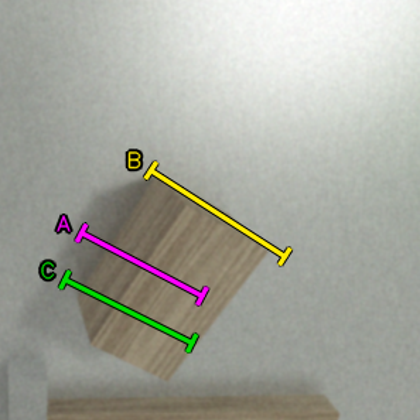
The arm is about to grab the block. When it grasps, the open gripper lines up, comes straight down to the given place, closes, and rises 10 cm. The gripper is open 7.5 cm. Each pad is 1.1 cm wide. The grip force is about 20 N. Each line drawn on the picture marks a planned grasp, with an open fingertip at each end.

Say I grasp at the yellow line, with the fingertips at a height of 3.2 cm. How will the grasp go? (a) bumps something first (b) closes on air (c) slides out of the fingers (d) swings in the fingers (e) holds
e
